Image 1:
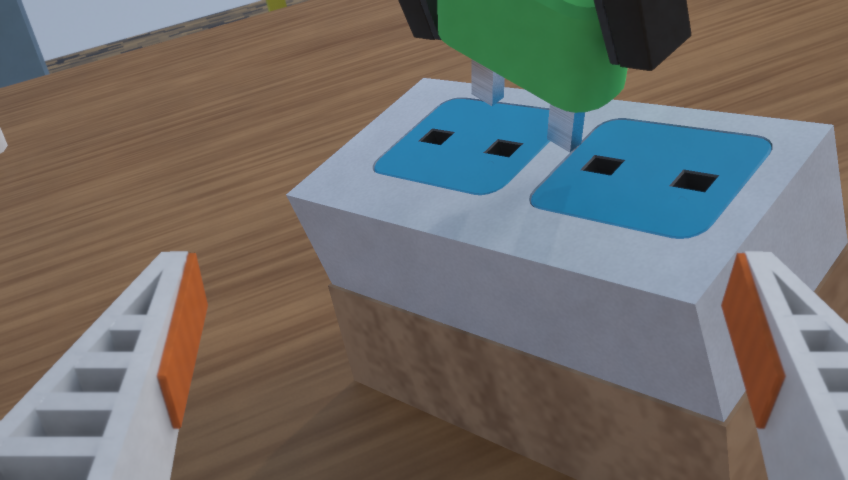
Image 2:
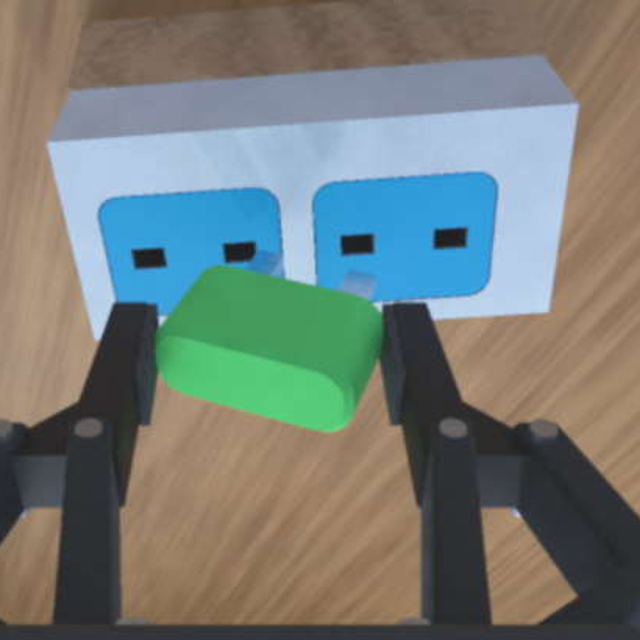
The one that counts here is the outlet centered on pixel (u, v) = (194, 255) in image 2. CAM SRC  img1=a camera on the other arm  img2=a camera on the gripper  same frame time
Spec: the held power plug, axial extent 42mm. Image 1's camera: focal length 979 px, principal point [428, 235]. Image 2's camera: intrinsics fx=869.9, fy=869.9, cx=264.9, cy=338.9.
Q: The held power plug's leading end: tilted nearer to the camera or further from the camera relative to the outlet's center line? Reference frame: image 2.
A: nearer
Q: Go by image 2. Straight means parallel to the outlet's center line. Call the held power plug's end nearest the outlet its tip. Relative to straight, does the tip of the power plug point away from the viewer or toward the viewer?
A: toward
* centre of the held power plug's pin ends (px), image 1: [524, 119]
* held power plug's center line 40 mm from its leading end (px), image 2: [250, 377]
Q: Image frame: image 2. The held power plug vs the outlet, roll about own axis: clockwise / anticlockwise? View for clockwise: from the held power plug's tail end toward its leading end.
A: clockwise
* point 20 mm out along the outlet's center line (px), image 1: [625, 90]
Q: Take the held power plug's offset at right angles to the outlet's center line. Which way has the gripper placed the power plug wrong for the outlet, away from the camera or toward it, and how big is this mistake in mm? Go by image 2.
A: Toward the camera, 3.2 mm.
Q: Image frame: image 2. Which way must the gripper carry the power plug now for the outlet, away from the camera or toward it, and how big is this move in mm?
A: Away from the camera, 3.2 mm.
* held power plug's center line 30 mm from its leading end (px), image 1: [531, 7]
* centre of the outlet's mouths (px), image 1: [646, 172]
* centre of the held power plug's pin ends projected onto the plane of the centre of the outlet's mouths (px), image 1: [536, 154]
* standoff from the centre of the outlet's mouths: 9.6 mm
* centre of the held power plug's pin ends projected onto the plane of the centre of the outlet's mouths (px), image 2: [315, 246]
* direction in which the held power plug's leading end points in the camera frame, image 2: [0.37, -0.60, 0.71]
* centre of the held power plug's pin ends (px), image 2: [316, 268]
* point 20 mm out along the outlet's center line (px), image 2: [188, 302]
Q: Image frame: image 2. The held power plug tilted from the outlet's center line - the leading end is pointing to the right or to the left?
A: right
